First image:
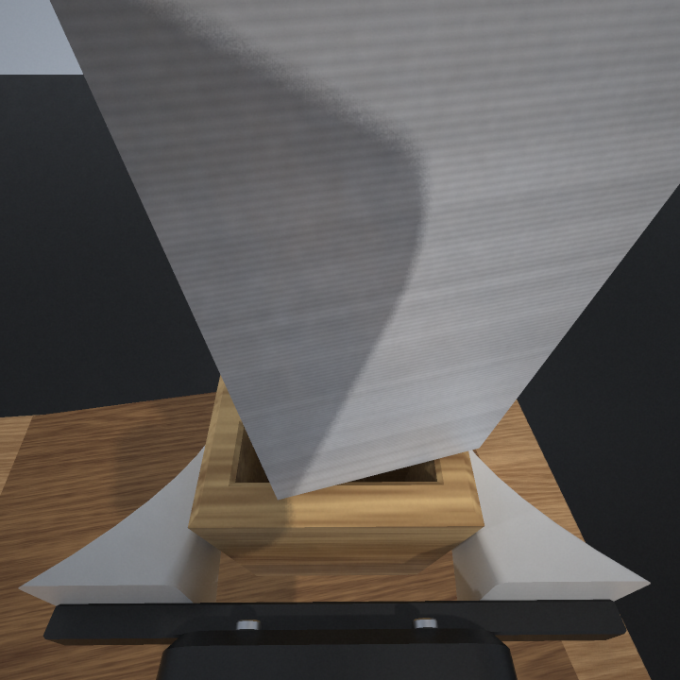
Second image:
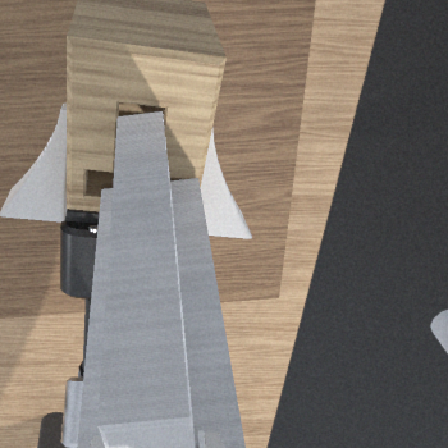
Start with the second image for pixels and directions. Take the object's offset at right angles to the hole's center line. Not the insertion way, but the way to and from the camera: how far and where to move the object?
1.3 mm closer to the camera
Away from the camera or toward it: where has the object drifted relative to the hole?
Away from it
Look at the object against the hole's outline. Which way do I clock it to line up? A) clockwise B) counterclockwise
A
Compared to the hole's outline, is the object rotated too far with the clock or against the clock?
against
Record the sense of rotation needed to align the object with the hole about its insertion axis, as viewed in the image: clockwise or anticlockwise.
clockwise
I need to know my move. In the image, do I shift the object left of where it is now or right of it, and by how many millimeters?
Left of it, 4.0 mm
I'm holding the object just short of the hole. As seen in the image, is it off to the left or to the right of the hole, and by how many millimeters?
To the right, 4.0 mm
